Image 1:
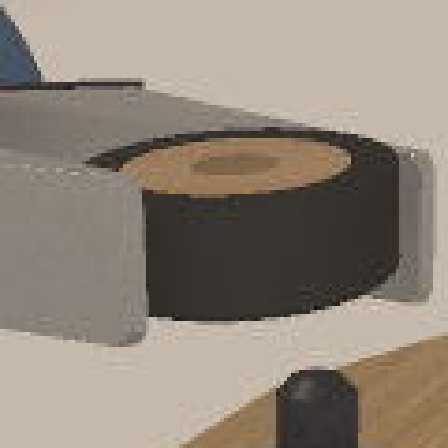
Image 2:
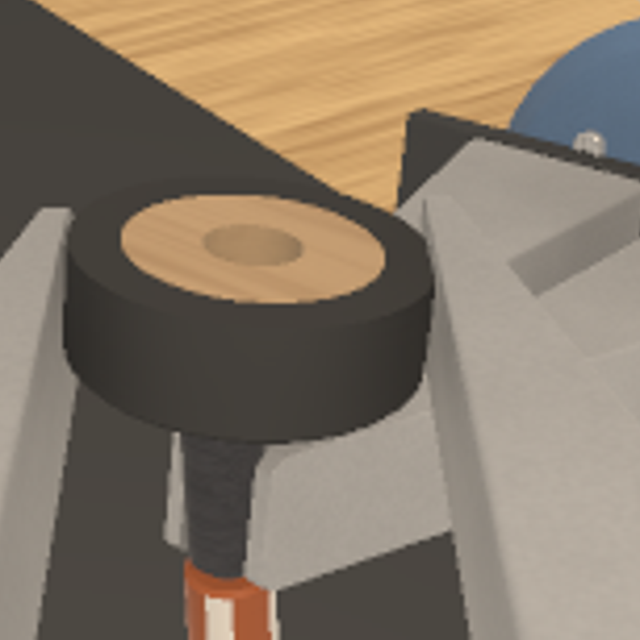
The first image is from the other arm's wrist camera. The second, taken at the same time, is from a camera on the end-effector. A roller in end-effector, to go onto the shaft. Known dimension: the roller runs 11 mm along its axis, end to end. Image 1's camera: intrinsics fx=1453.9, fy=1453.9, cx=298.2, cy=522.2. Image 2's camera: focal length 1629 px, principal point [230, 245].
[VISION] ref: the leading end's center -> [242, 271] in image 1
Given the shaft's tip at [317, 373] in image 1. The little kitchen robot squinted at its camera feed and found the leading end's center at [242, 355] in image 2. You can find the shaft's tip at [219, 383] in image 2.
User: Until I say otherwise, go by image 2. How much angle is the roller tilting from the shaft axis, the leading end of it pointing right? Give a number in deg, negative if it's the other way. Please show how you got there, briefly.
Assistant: Leading end at [242, 355]
10 mm back along its center line: [252, 253]
If it were straight, that would be at [238, 257]
The difference has a component of 14.1 px right
At about 11.71 px/mm, that's 14.1 / 11.71 = 1.2 mm
Its tail end leans asin(1.2 / 10) = 7° that way, so its leading end points left
Answer: -7
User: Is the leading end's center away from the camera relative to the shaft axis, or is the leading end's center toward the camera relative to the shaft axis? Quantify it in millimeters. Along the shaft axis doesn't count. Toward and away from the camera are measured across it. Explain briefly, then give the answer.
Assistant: Image 2: leading end at [242, 355], shaft at [219, 383]
Image 1: leading end at [242, 271], shaft at [317, 373]
Let g be the gap along the axis, d the offset away from image 2's camera, and s the offset to the right in image 2
s ≈ 2.2 mm
In image 2 it looks 2.3 mm out along the axis: 0.83 g + 0.56 d = 2.3
In image 1 it looks 10.3 mm out along the axis: 0.97 g - 0.18 d - 0.14 s = 10.3
Solving: g = 9.2 mm, d = -9.5 mm
Answer: toward, 9.5 mm
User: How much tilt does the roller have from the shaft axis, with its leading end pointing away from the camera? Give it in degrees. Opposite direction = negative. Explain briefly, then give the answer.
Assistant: Leading end at [242, 355]
10 mm back along its center line: [252, 253]
If it were straight, that would be at [238, 257]
The difference has a component of 5.4 px away from the camera
At about 5.78 px/mm, that's 5.4 / 5.78 = 0.9 mm
Its tail end leans asin(0.9 / 10) = 5° that way, so its leading end points toward the camera
Answer: -5
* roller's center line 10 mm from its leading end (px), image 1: [235, 172]
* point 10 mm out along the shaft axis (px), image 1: [316, 272]
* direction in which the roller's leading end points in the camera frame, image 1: [0.05, 0.89, 0.46]
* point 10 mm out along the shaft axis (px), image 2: [215, 294]
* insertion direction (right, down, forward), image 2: [0.04, 0.87, 0.49]
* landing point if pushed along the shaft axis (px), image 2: [246, 439]
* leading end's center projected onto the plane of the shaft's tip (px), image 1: [244, 360]
